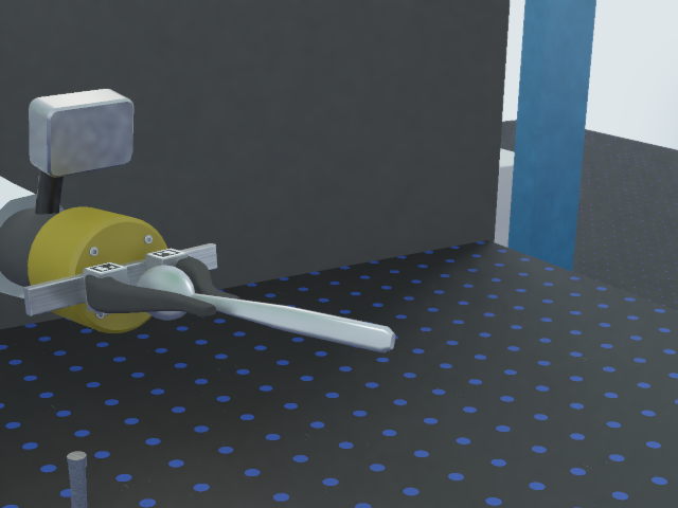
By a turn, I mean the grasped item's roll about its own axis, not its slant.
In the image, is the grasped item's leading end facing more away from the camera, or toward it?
toward
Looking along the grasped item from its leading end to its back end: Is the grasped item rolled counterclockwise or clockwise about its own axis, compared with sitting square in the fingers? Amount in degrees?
clockwise, 19 degrees
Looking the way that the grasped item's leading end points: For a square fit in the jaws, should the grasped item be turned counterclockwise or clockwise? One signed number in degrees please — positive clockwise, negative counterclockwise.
19
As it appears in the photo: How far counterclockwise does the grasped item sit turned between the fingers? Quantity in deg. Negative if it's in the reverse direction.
-19
